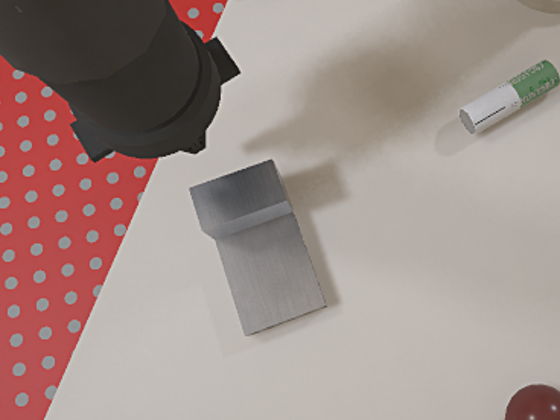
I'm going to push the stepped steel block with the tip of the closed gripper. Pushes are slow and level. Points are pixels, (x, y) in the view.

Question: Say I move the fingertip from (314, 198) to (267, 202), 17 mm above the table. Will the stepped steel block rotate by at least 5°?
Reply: Yes
